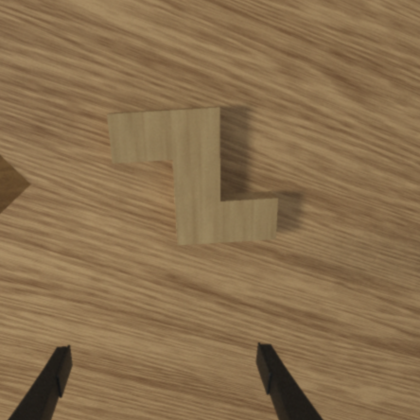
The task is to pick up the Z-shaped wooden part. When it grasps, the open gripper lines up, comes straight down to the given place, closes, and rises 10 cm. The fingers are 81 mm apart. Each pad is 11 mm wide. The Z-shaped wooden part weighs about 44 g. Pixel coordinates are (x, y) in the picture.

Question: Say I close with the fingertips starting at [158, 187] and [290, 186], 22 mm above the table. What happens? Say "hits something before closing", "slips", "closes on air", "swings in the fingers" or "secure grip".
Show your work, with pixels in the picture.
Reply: Way in: clear.
Between the pads: nothing. They close 6 mm short of it.
Answer: closes on air
